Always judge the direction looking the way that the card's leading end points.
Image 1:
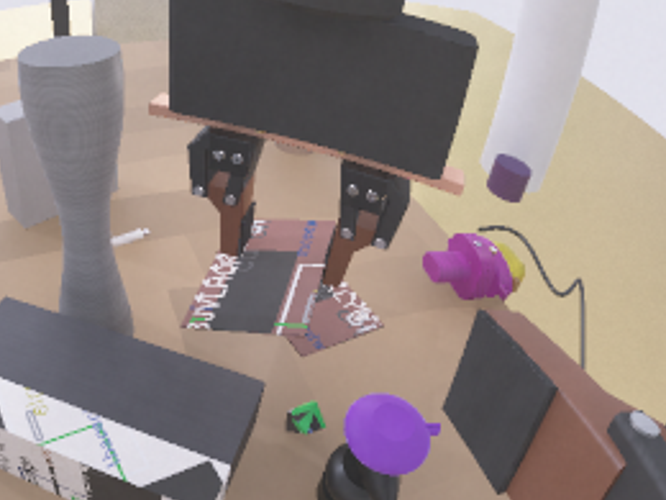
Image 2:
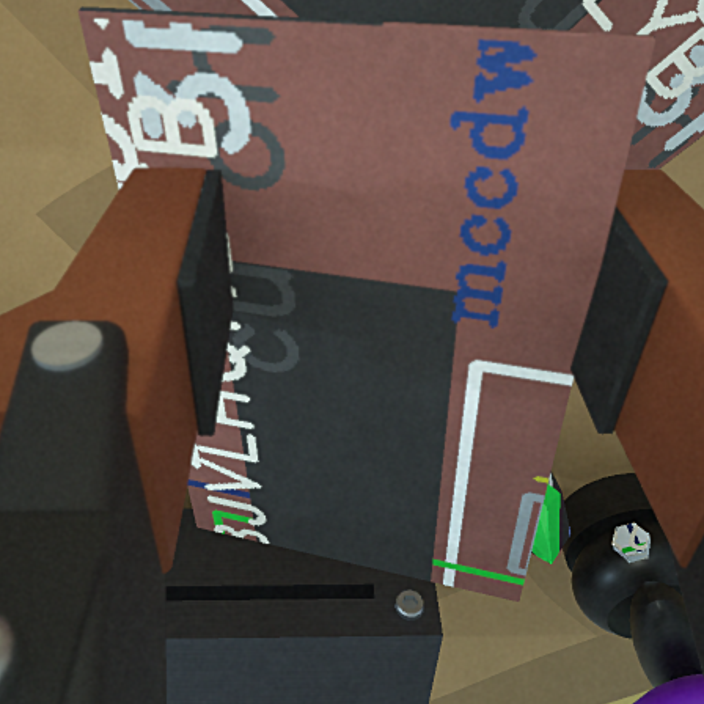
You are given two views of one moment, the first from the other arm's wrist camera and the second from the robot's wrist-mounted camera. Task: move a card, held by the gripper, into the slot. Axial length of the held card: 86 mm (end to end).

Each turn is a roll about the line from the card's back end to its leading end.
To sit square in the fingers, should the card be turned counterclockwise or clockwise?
counterclockwise
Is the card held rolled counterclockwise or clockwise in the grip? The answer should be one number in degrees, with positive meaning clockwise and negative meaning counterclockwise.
16.4
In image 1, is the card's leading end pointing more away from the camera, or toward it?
toward
